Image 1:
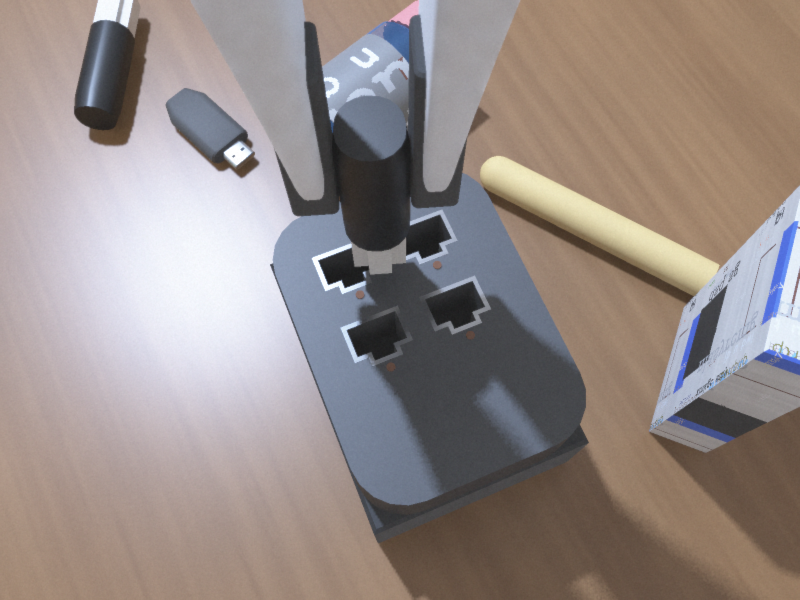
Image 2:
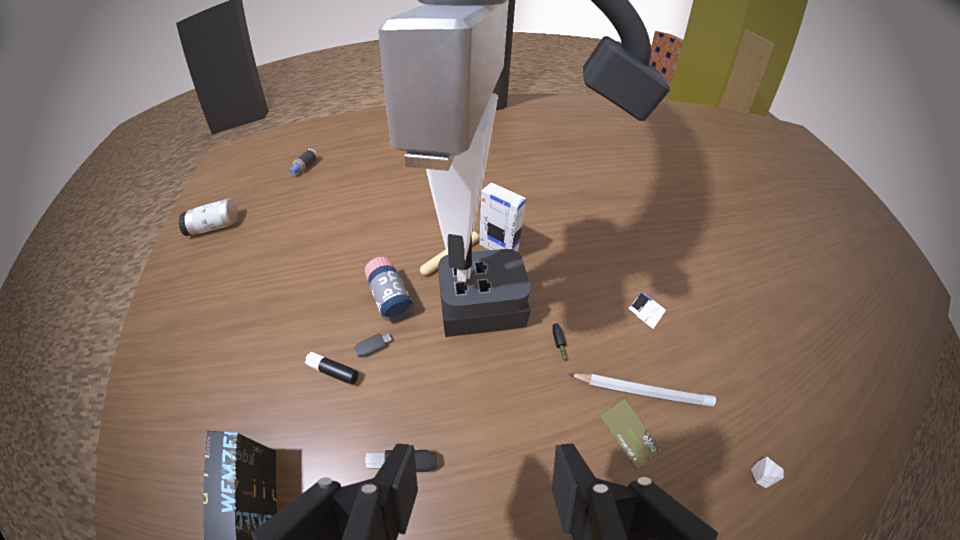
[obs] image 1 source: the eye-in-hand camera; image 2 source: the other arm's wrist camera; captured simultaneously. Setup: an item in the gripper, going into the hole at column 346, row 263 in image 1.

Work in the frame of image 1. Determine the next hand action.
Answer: Twist the item 18° anticlockwise, as seen from its rear end. Move the item 7.8 mm to the left and 1.1 mm further from the camera. Then push it straight in.
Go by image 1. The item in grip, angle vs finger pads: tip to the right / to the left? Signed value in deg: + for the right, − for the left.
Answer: 0
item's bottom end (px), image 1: (379, 252)
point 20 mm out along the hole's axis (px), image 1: (340, 225)
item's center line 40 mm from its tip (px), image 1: (371, 155)
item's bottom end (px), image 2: (463, 275)
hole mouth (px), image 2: (460, 288)
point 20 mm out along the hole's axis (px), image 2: (459, 272)
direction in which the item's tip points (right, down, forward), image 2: [-0.03, 0.65, 0.76]
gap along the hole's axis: 6.7 mm
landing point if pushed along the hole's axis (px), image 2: (463, 280)
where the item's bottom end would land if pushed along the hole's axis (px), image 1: (380, 264)
